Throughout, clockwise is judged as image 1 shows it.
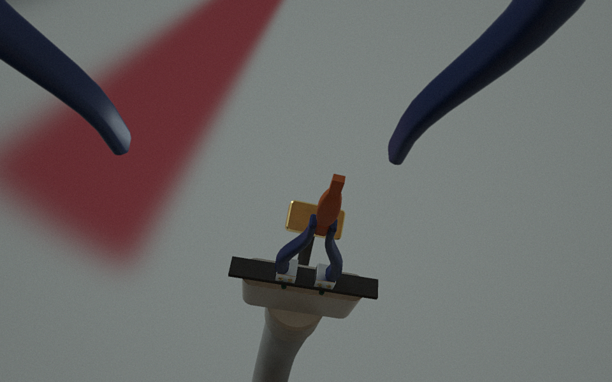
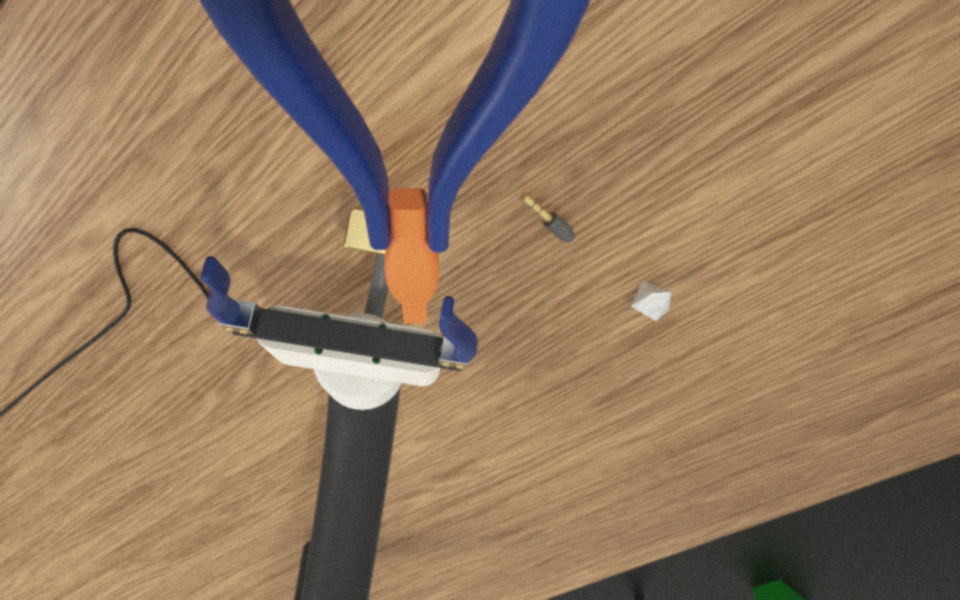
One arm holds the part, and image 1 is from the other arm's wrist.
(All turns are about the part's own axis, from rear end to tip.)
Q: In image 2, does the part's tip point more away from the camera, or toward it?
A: Away
